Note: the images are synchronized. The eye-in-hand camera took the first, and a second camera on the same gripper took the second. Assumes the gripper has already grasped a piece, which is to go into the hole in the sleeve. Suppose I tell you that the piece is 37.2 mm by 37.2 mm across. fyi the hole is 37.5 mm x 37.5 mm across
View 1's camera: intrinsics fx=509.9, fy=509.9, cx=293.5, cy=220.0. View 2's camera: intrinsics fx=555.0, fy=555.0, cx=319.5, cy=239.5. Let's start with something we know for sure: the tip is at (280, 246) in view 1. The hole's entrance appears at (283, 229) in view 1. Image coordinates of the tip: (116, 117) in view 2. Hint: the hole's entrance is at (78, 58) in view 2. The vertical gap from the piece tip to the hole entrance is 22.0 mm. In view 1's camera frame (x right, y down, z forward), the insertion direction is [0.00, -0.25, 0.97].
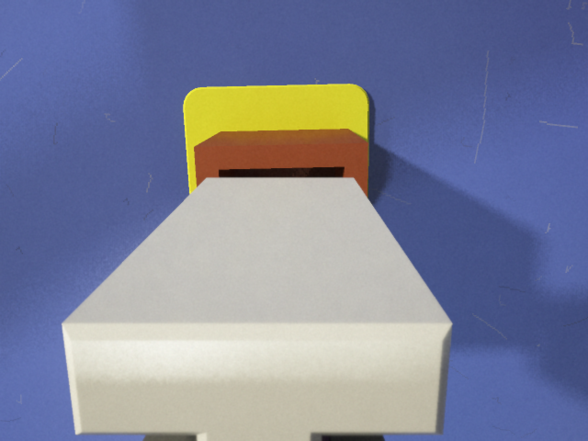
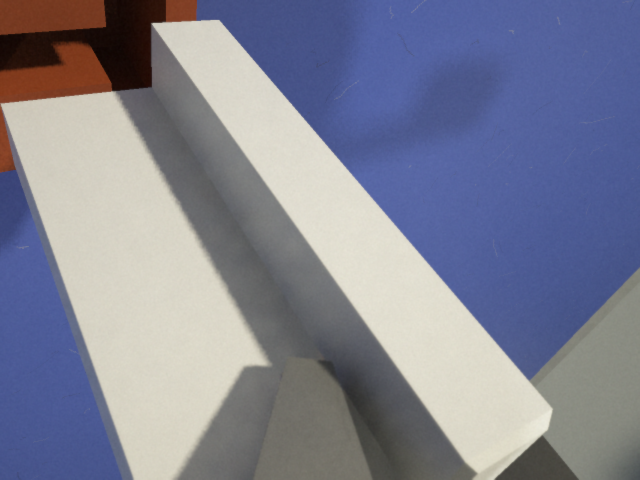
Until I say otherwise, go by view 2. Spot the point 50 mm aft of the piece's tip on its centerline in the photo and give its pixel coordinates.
(226, 318)
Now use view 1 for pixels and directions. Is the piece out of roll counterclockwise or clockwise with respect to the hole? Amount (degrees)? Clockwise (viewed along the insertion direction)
clockwise, 1°
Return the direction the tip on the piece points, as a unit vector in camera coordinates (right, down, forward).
[0.00, -0.25, 0.97]
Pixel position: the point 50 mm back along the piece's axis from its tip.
(273, 335)
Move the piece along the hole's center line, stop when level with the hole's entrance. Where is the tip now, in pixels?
(282, 225)
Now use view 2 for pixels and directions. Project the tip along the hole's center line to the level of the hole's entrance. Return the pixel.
(84, 57)
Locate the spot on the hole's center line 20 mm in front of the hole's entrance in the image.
(107, 112)
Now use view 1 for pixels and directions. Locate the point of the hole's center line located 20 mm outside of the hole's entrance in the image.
(281, 248)
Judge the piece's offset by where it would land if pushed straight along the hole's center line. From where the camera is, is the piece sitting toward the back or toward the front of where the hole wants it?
front
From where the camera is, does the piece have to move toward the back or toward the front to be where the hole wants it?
back
